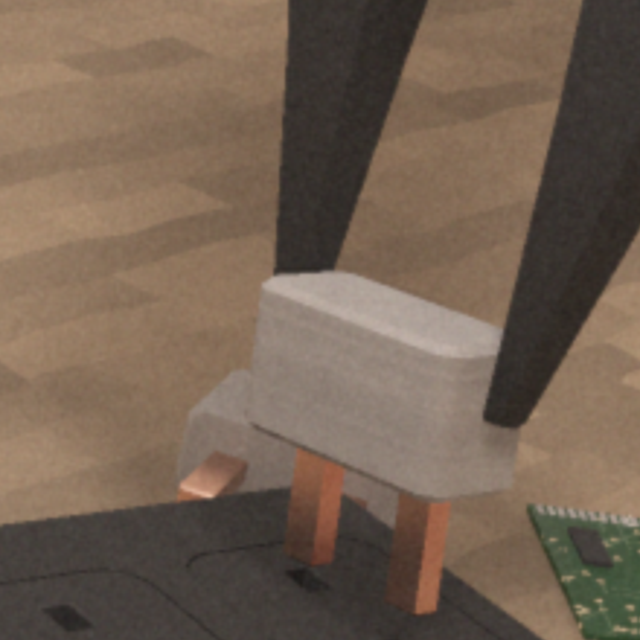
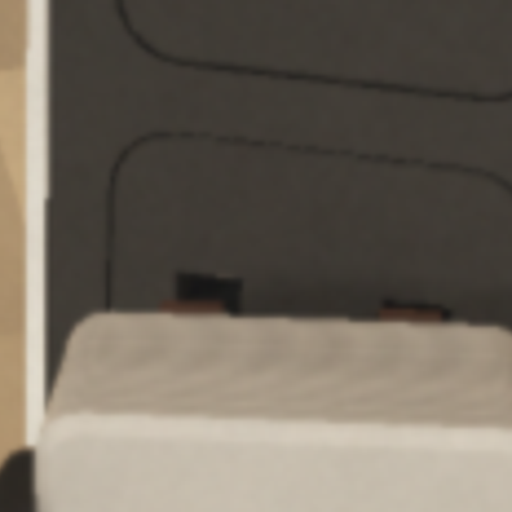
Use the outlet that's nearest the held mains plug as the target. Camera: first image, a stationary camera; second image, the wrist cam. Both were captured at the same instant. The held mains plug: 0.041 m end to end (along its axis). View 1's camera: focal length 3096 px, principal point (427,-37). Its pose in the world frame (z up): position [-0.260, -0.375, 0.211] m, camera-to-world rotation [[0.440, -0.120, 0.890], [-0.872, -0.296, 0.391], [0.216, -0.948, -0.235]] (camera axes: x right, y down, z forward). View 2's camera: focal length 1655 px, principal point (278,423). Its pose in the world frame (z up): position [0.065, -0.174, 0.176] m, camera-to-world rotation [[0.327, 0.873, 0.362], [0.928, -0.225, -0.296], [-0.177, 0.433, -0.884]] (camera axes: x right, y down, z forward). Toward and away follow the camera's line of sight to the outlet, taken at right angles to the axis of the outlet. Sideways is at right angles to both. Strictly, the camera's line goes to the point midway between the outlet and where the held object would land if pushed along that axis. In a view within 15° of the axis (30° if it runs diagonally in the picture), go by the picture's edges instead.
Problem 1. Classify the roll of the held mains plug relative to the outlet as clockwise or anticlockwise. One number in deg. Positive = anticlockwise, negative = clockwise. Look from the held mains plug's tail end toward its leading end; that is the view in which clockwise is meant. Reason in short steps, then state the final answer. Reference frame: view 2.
Across its leading end, its midline runs from (162,316) to (438,326)
Matched to the outlet, that would run from (162,311) to (438,332)
So it's rolled about 2° anticlockwise
Answer: 2
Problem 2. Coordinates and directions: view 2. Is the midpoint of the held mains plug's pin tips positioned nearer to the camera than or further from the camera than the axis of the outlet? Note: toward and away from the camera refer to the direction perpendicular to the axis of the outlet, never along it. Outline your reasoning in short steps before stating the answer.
View 2: leading end at (300,321), outlet at (309,312)
View 1: leading end at (357,584), outlet at (353,613)
Let g be the gap along the axis, d the offset away from view 2's camera, and s the offset to the right in view 2
s ≈ -0.5 mm
In view 2 it looks 1.3 mm out along the axis: 0.4 g + 0.91 d = 1.3
In view 1 it looks 4.1 mm out along the axis: 0.9 g + 0.2 d + 0.38 s = 4.1
Solving: g = 4.9 mm, d = -0.7 mm
Answer: nearer
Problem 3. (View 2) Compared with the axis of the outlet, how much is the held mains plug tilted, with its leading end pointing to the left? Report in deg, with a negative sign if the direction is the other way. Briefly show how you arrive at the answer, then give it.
Leading end at (300,321)
30 mm back along its center line: (294,465)
If it were straight, that would be at (243,453)
The difference has a component of 52.4 px to the right
At about 11.6 px/mm, that's 52.4 / 11.6 = 4.5 mm
Its tail end leans asin(4.5 / 30) = 9° that way, so its leading end points to the left
Answer: 9
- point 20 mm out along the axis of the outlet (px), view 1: (383,486)
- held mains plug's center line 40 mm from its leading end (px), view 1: (394,311)
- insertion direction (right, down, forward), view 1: [-0.22, 0.95, 0.23]
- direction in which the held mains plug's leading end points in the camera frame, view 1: [-0.14, 0.98, 0.11]
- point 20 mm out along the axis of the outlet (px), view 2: (276,391)
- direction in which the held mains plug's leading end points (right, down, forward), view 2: [0.03, -0.47, 0.88]
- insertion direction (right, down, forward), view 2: [0.18, -0.43, 0.88]
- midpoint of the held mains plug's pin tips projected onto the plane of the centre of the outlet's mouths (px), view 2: (308,304)
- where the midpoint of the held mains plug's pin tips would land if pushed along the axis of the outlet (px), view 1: (350,615)
